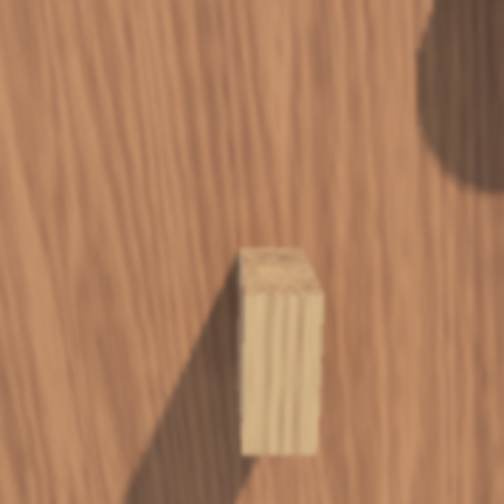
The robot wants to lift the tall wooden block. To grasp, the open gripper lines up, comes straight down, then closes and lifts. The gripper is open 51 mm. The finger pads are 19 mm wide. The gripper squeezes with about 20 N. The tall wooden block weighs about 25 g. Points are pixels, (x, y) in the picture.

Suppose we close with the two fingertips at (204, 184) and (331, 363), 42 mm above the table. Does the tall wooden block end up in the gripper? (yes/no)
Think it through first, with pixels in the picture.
Way in: a finger hits the tall wooden block at (310, 418).
Answer: no
